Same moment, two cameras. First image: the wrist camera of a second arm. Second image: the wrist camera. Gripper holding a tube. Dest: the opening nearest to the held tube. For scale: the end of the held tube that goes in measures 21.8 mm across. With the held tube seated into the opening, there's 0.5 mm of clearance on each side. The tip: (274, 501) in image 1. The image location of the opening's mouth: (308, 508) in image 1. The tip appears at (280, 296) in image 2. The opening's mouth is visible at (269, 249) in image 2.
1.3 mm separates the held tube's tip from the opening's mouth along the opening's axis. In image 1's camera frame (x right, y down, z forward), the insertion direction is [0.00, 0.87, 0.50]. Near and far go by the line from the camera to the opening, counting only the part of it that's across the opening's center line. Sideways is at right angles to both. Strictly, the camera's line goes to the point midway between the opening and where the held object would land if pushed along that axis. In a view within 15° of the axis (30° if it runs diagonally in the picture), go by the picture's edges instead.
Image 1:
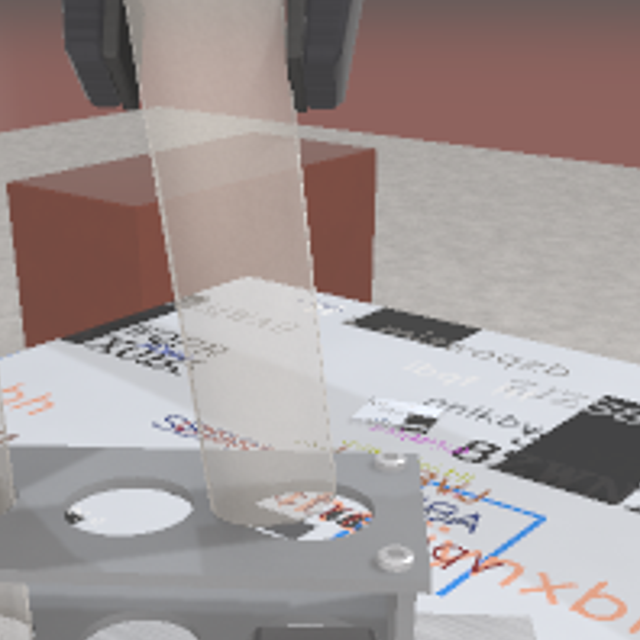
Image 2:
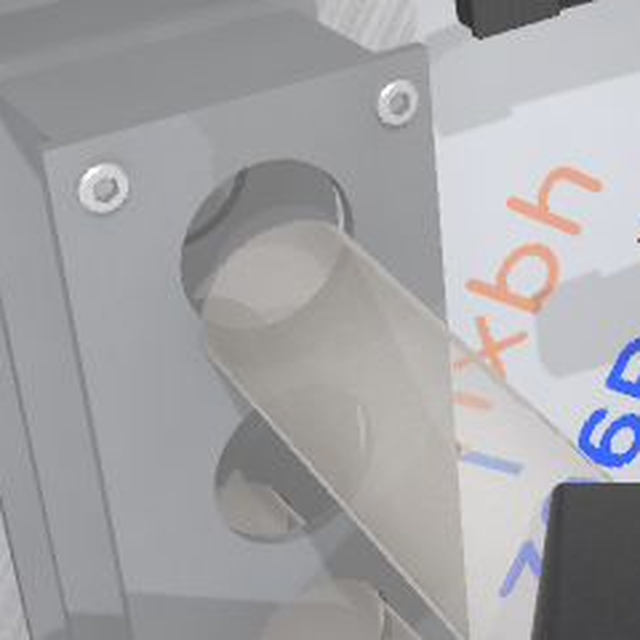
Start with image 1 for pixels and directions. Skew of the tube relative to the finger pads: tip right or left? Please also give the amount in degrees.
Right, 7°
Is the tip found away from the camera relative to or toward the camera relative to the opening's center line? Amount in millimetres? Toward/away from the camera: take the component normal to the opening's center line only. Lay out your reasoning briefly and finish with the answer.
Image 1: tip at (274, 501), opening at (308, 508)
Image 2: tip at (280, 296), opening at (269, 249)
Let g be the gap along the axis, d the offset away from image 1's camera, and s the offset to the right in image 1
s ≈ -5.9 mm
In image 1 it looks 1.3 mm out along the axis: 0.89 g + 0.45 d + 0.01 s = 1.3
In image 2 it looks 3.7 mm across the axis (down is positive): 0.81 d - 0.58 s = 3.7
Solving: g = 1.4 mm, d = 0.3 mm
So: Away, 0.3 mm
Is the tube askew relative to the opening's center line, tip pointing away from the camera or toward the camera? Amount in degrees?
Toward, 1°
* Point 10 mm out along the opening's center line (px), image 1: (308, 455)
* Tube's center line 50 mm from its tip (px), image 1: (232, 205)
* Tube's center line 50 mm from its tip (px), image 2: (515, 536)
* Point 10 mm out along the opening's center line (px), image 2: (309, 280)
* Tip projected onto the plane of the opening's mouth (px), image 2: (275, 292)
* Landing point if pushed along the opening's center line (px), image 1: (274, 508)
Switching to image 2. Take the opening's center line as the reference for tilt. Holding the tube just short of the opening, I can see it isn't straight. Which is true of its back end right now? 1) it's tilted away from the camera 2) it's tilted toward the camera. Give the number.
1
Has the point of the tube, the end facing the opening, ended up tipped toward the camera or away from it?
Toward the camera
